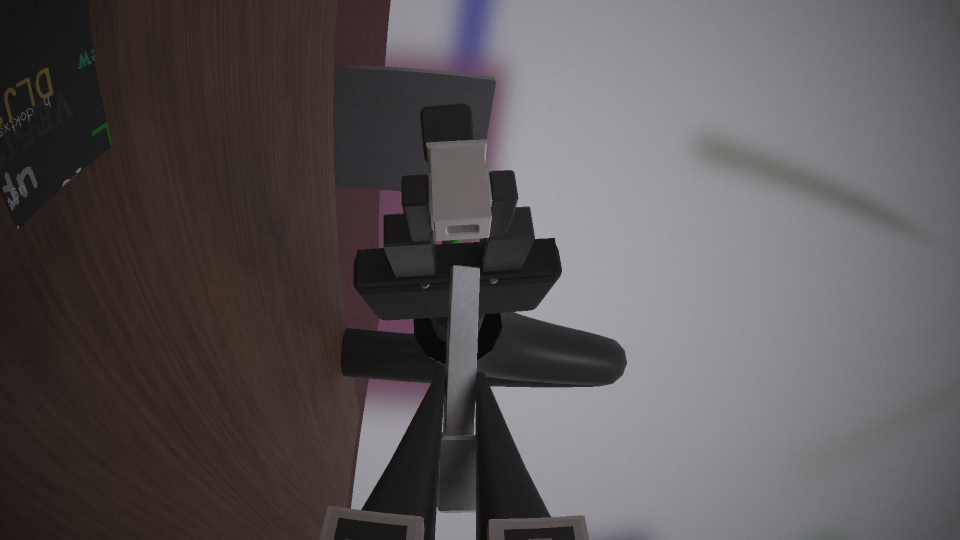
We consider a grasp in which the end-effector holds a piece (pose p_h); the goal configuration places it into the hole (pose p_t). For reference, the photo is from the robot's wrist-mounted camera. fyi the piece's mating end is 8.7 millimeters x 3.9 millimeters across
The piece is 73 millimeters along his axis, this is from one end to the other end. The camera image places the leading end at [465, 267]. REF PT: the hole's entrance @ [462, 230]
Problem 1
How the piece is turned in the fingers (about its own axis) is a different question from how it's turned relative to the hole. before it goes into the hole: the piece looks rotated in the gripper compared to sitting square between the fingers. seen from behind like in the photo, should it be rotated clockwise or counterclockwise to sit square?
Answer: counterclockwise

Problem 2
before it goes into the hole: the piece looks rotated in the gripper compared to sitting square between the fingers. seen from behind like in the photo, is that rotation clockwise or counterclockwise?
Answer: clockwise

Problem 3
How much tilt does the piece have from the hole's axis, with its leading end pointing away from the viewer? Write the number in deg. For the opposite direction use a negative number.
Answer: -6.4

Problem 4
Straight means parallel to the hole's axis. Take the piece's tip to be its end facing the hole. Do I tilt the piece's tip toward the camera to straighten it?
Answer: No.

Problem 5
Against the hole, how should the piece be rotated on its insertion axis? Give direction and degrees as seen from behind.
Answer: Anticlockwise 11.8°

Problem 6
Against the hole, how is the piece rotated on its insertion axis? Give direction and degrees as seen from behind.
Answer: Clockwise 11.8°

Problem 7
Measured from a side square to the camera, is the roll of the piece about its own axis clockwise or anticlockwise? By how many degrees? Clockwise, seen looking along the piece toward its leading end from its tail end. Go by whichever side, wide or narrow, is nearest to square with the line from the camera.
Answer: 11.8° clockwise

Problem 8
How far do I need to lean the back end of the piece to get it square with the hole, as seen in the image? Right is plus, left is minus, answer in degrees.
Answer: 7.1°

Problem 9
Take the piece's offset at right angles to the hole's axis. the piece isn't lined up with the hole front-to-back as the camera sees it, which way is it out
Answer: back, away from the camera

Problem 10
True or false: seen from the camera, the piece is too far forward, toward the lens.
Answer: False
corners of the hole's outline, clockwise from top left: [447, 226], [478, 225], [477, 233], [447, 234]
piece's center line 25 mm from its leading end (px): [461, 347]
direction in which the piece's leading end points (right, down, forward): [0.03, -0.95, 0.31]
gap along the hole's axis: 12.5 mm
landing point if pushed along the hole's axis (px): [462, 233]
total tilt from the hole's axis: 9.6°
